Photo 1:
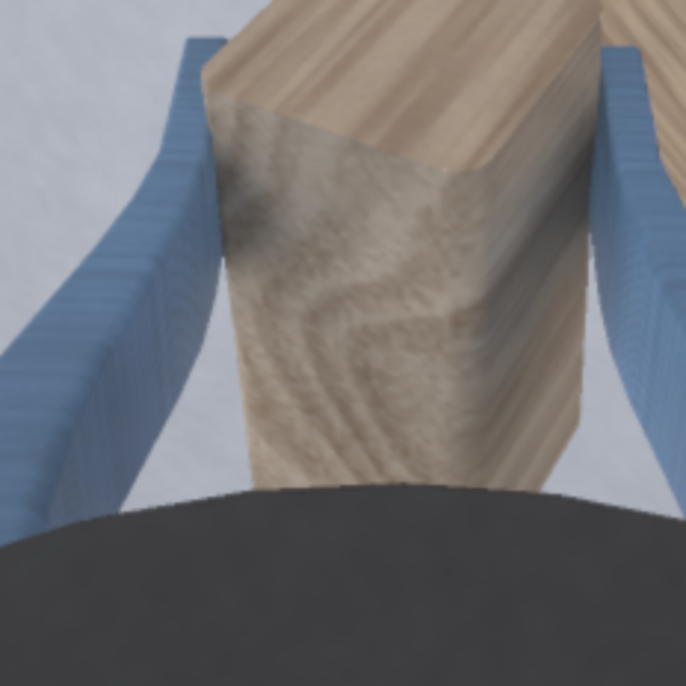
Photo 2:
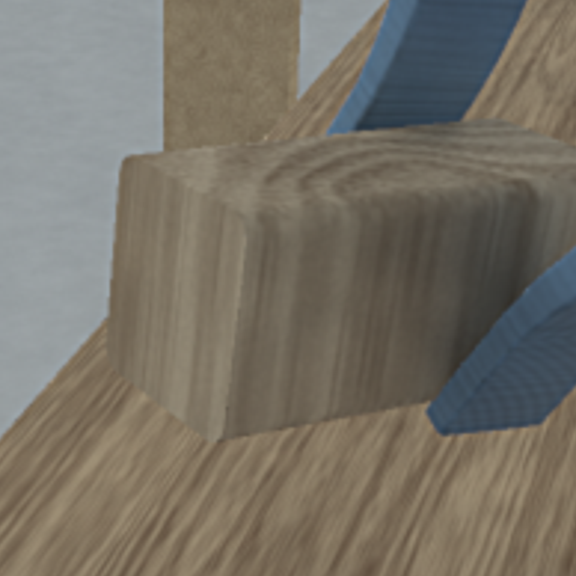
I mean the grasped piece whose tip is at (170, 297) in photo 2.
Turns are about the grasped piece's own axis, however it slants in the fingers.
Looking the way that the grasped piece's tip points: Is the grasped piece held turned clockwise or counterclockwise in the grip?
clockwise

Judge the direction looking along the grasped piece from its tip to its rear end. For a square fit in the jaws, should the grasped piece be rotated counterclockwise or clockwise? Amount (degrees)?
clockwise, 28 degrees

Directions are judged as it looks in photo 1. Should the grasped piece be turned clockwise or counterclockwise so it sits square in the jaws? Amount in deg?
counterclockwise, 28 degrees

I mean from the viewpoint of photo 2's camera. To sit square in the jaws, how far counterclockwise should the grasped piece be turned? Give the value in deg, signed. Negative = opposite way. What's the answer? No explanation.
-28
